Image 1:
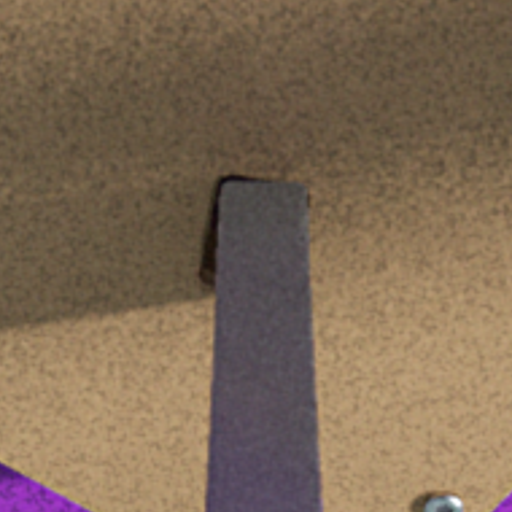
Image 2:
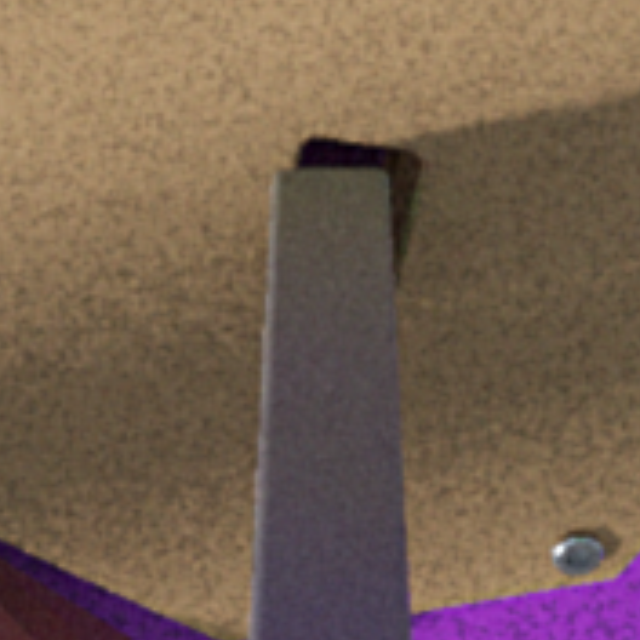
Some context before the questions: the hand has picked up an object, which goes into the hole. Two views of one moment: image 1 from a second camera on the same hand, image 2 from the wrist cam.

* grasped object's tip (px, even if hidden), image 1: [263, 233]
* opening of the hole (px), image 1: [251, 240]
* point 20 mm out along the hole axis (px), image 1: [244, 308]
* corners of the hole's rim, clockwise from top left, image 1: [220, 174], [309, 193], [281, 303], [195, 285]
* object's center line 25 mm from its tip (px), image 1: [263, 324]
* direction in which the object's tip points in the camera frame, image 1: [0.00, -0.51, 0.86]
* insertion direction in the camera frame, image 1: [0.05, -0.49, 0.87]
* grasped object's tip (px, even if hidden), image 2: [330, 238]
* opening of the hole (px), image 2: [347, 222]
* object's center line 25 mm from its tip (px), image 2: [330, 361]
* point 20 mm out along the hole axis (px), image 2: [356, 322]
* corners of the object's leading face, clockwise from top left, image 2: [282, 173], [378, 173], [376, 301], [284, 301]
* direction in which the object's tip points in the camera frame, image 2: [0.00, -0.51, 0.86]
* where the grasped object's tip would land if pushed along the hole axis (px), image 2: [330, 235]
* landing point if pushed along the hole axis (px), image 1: [263, 231]
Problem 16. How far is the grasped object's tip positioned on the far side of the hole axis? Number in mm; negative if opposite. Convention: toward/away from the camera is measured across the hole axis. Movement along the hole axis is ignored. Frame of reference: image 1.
-1.9
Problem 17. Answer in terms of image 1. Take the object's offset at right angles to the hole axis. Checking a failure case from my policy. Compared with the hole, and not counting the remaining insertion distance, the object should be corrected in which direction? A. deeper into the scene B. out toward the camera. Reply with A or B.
A
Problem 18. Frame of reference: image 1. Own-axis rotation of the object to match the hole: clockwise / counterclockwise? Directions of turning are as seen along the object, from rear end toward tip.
clockwise
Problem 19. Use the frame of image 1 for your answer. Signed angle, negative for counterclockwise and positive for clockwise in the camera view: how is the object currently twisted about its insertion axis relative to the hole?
-12°
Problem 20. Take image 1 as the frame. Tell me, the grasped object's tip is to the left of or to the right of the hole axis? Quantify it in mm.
1.8 mm right
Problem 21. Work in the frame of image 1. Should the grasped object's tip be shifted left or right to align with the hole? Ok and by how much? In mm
1.8 mm left
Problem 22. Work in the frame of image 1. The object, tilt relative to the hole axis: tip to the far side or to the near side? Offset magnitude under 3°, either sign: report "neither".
neither
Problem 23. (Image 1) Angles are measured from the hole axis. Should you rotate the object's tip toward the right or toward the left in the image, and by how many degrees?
Toward the right, 3°
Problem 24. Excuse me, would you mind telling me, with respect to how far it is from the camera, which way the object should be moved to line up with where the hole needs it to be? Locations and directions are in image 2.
Nearer the camera
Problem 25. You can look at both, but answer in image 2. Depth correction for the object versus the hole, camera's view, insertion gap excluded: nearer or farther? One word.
nearer
